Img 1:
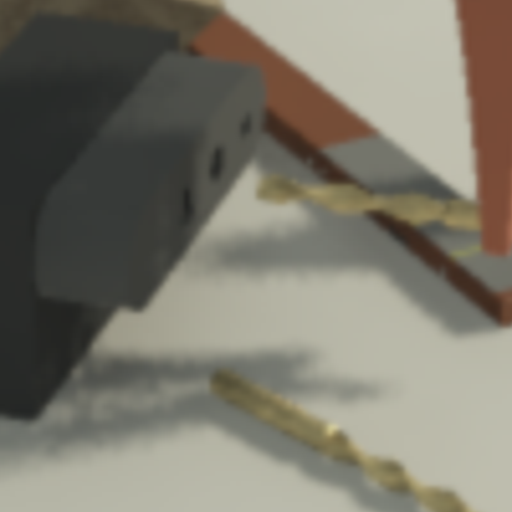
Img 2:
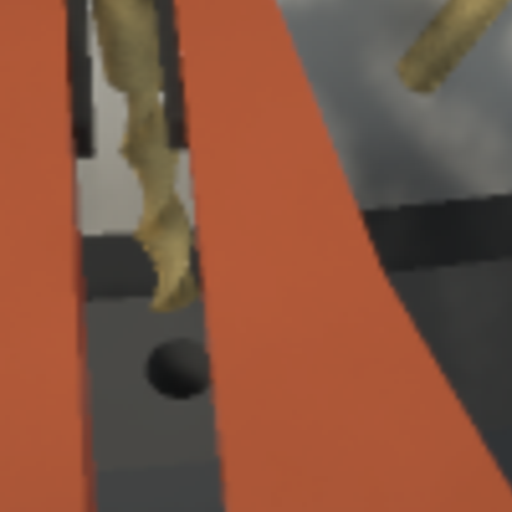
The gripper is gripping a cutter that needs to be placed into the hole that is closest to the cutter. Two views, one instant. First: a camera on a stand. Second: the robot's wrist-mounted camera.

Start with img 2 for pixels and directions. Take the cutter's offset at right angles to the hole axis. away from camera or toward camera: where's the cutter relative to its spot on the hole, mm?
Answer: away from camera, 3.1 mm

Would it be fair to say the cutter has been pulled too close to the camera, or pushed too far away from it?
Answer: pushed

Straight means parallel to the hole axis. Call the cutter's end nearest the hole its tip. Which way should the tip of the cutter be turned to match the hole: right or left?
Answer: Left

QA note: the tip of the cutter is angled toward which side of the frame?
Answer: Right

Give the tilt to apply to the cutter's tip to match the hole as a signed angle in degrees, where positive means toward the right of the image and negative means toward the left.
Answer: -2.9°
